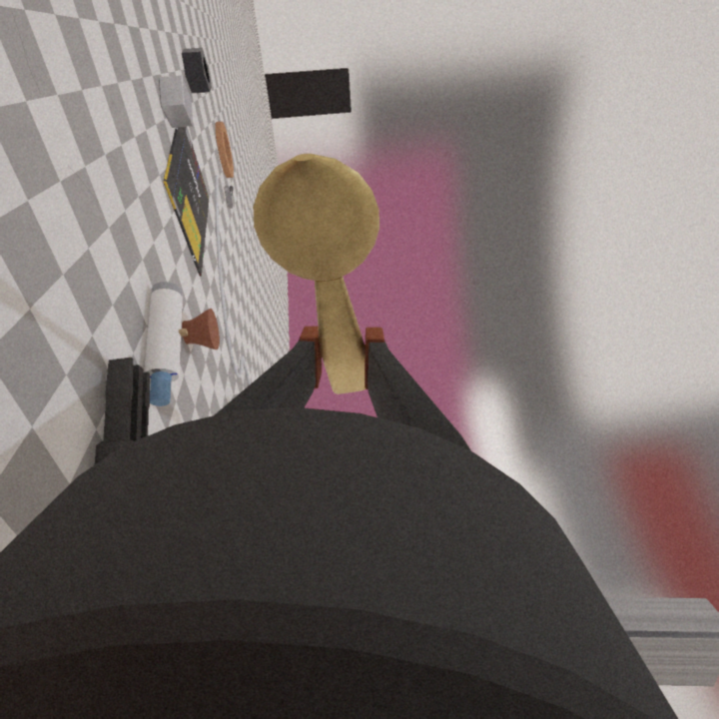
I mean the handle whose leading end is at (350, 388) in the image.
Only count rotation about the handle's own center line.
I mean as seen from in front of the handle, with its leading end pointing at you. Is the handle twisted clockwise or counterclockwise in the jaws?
clockwise

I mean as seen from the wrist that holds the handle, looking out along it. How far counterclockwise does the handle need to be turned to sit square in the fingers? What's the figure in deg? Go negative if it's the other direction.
-9

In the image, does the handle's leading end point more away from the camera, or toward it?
away

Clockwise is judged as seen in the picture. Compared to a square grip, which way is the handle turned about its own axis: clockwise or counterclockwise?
counterclockwise

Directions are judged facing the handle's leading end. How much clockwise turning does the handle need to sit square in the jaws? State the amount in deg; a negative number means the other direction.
-9
